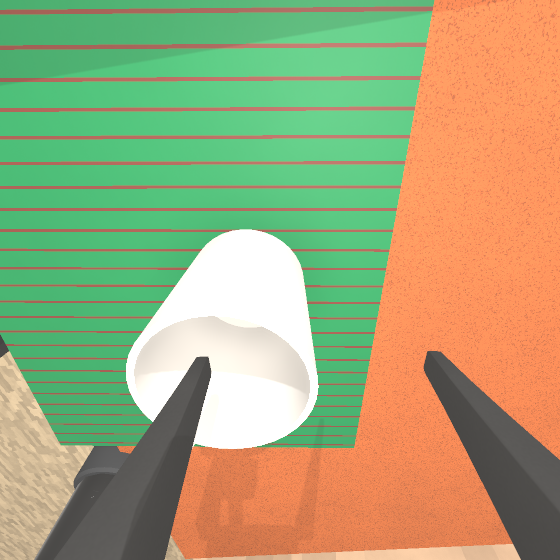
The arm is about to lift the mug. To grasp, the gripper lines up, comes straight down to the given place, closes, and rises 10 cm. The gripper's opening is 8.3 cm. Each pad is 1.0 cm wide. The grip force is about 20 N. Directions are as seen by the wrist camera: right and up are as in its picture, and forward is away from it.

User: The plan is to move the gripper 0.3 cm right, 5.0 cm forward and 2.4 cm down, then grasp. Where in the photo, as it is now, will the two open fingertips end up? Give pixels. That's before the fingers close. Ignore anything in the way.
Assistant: (237, 381) and (384, 377)

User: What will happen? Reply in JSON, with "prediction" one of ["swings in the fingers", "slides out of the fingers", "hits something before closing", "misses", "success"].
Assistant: {"prediction": "success"}

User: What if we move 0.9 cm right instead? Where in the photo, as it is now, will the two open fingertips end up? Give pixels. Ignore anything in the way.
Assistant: (233, 364) and (449, 359)

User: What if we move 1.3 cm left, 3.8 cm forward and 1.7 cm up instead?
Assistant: (202, 311) and (362, 306)
